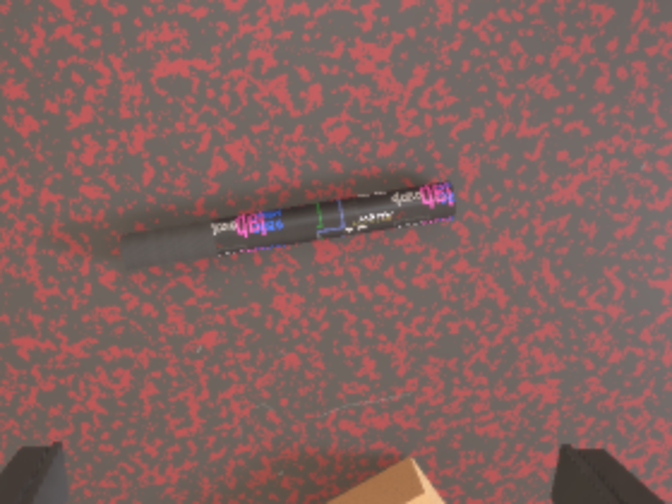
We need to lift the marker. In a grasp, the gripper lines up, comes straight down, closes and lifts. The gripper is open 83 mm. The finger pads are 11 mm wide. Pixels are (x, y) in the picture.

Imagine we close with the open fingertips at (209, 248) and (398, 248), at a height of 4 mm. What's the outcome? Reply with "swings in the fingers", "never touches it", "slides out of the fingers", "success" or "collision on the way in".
collision on the way in
